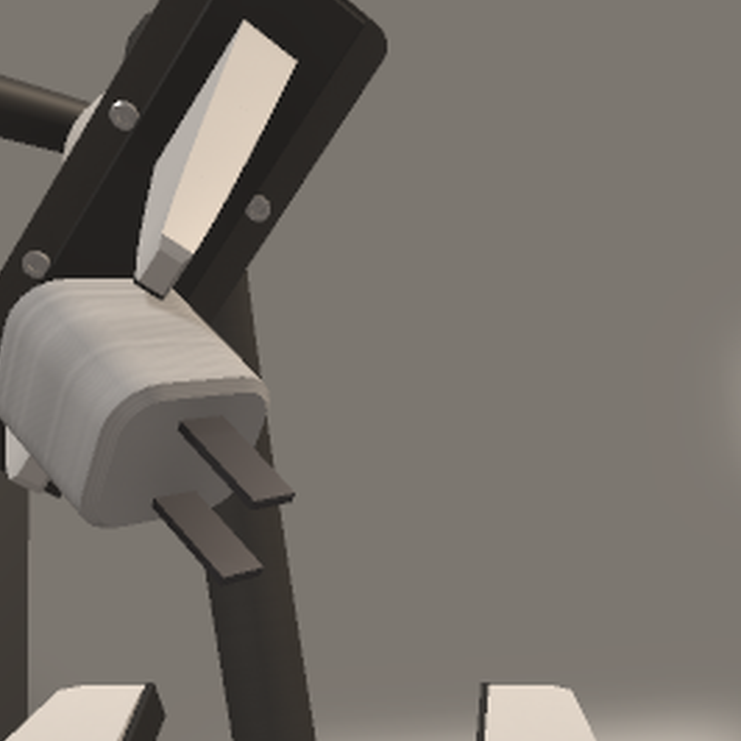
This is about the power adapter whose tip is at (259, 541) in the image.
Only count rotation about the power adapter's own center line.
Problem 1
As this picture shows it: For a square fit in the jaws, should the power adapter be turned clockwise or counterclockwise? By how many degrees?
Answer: Clockwise, 18.2 degrees
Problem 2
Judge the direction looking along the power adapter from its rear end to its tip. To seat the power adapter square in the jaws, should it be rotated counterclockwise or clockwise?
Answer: Counterclockwise
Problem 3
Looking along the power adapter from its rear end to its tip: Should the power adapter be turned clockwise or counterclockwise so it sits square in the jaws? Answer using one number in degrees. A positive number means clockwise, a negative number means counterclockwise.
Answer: -18.2
